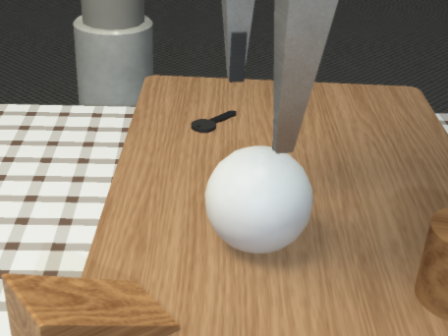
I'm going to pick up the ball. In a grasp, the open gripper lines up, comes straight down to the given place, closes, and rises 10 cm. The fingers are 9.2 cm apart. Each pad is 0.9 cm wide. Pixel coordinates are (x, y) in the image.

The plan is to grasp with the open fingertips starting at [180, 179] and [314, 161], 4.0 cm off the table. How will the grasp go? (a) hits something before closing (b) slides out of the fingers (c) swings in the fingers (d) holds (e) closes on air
b
